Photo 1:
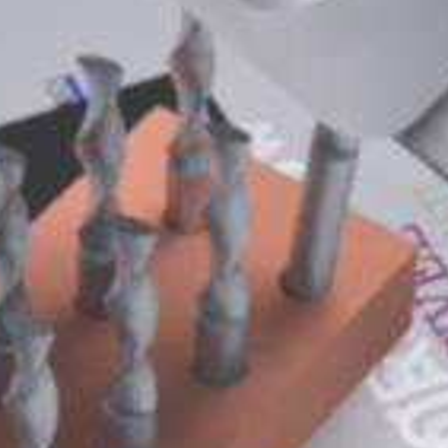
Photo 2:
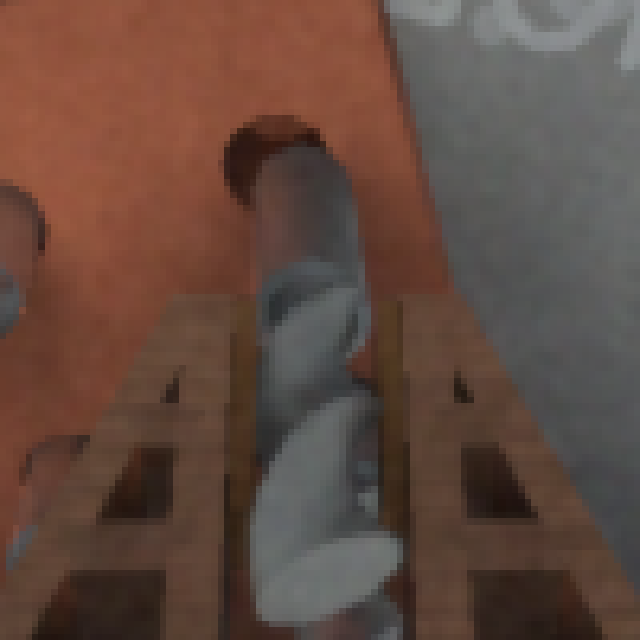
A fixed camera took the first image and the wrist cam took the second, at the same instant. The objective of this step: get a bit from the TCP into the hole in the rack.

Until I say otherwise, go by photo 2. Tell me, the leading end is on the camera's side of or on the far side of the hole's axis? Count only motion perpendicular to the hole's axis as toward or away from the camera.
far side
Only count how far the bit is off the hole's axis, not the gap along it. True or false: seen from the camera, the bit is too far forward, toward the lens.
False
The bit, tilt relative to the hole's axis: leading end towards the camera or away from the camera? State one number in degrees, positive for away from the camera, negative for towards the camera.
6.7
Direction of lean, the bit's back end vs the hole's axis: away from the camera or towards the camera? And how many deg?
towards, 6.7°
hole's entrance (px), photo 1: (304, 280)
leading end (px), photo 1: (306, 285)
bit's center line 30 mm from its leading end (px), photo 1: (334, 150)
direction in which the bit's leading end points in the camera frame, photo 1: [-0.12, 0.74, 0.66]
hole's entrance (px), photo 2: (276, 165)
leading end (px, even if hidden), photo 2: (303, 190)
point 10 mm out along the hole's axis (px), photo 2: (274, 214)
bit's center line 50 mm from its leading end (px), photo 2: (318, 420)
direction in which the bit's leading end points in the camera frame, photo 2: [-0.02, -0.27, 0.96]
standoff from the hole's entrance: 2 mm
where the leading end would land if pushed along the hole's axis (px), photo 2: (303, 183)
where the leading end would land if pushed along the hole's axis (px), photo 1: (306, 291)
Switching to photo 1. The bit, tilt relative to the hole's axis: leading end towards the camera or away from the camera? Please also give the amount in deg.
towards, 3.7°
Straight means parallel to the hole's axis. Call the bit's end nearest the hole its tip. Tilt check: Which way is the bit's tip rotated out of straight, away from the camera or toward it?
The tip is rotated 3.7° toward the camera.
